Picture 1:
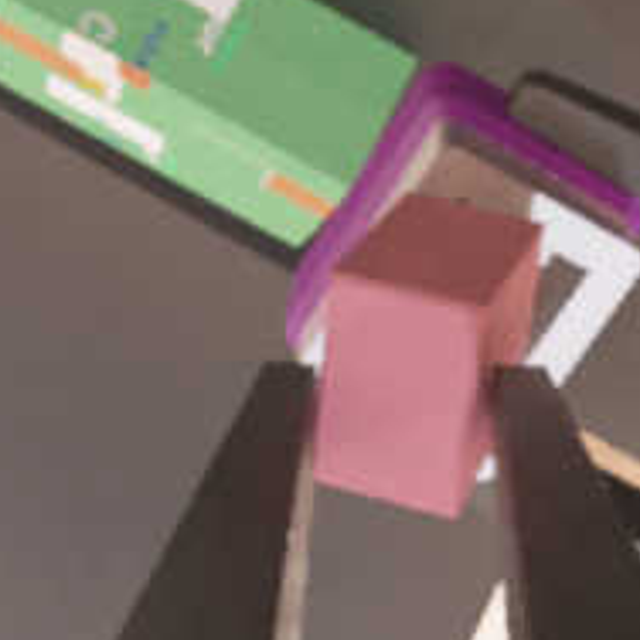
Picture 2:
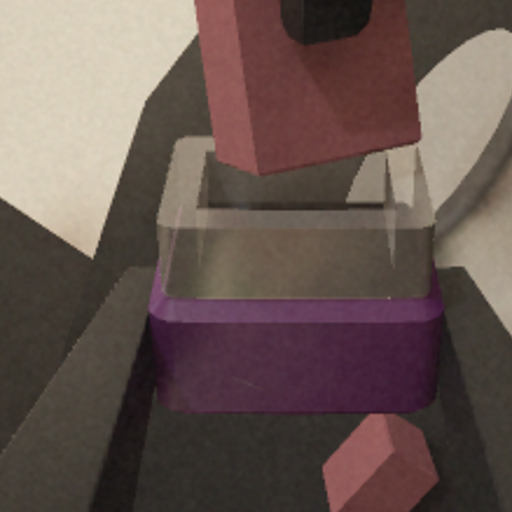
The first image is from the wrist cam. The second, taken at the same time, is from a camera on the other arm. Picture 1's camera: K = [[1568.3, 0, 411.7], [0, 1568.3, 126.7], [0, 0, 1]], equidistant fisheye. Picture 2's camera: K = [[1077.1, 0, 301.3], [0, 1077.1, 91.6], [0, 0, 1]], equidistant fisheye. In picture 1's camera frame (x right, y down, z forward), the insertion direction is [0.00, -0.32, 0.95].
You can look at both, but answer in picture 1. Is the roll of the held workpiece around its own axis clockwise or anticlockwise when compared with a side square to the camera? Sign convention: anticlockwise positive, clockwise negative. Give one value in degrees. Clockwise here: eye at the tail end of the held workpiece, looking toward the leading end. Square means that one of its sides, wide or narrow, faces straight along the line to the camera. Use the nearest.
25

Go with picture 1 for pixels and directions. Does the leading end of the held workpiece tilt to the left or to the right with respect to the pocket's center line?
right

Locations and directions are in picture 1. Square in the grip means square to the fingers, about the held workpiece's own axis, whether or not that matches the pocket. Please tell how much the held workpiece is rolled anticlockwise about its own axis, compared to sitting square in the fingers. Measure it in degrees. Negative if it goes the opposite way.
-6

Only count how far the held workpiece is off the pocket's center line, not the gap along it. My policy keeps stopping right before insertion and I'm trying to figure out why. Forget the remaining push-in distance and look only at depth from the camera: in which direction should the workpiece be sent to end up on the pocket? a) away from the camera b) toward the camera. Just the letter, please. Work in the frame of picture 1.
a

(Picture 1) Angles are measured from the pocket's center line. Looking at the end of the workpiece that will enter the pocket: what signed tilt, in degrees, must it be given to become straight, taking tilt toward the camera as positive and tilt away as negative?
3°

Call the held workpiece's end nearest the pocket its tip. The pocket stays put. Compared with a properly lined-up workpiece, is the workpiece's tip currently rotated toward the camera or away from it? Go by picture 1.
The tip is rotated 3° away from the camera.

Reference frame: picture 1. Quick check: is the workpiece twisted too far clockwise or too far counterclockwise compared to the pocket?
counterclockwise

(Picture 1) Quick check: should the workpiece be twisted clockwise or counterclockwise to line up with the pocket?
clockwise
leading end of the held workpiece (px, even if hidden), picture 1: (463, 301)
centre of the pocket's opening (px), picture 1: (466, 322)
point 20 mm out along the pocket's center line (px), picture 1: (473, 429)
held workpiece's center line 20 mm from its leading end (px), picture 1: (393, 397)
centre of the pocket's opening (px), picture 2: (296, 178)
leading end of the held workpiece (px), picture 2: (318, 154)
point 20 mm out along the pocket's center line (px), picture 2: (296, 0)
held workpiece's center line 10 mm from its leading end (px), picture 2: (306, 63)
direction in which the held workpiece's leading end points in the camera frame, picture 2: [0.14, 0.98, 0.11]
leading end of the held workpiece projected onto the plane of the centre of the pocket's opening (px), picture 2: (318, 171)
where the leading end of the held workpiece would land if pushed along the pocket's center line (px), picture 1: (462, 292)

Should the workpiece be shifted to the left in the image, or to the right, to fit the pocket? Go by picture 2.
It should be shifted to the left.

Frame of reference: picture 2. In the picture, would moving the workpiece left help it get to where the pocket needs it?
Yes

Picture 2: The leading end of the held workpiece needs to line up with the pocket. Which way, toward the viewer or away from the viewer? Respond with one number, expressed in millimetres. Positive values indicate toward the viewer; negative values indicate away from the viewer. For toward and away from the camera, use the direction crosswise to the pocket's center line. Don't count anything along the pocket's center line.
2

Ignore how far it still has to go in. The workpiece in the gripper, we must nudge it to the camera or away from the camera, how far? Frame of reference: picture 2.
To the camera, 2 mm.
